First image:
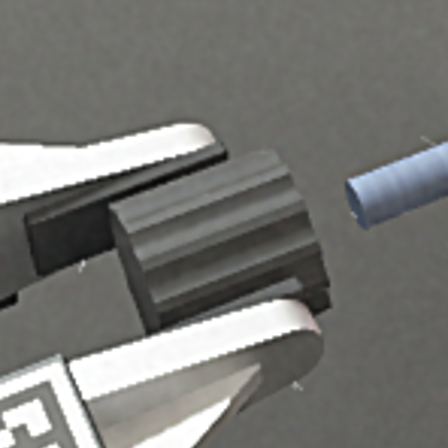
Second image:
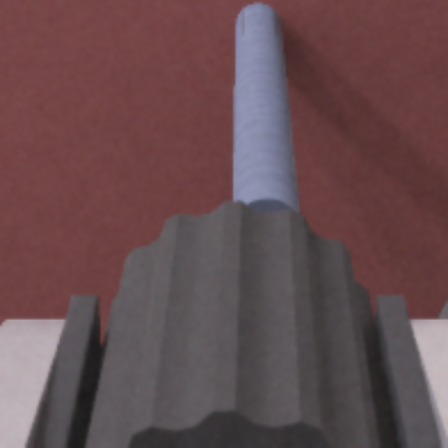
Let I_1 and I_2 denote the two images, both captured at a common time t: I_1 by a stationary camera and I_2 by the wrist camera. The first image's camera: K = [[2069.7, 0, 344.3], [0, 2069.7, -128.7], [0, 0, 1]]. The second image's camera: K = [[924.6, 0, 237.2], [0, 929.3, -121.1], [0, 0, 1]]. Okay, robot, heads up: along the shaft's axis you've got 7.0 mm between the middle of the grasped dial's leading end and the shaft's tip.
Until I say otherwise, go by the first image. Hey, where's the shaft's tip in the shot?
(355, 205)
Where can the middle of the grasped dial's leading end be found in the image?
(296, 228)
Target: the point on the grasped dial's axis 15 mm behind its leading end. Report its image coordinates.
(180, 273)
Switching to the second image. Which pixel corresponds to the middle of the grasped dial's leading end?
(241, 314)
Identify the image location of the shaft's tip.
(266, 229)
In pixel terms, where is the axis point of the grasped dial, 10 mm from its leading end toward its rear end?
(238, 415)
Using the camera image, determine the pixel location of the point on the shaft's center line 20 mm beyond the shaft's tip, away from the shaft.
(274, 413)
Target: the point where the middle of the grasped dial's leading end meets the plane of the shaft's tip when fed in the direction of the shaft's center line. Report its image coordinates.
(241, 259)
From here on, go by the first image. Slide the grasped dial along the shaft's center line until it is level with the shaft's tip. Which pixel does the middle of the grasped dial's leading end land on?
(348, 208)
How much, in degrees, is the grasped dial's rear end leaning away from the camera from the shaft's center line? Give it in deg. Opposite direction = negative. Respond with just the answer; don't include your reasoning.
1
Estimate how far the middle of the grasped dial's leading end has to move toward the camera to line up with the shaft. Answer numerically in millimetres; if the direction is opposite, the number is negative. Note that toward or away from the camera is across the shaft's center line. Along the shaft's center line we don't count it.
3.8
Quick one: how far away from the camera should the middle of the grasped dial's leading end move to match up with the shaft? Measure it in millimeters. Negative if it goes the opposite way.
-3.8
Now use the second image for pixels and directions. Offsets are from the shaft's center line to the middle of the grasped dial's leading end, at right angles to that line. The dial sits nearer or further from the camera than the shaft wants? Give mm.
Further, 3.0 mm.
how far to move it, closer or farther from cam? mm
closer, 3.0 mm
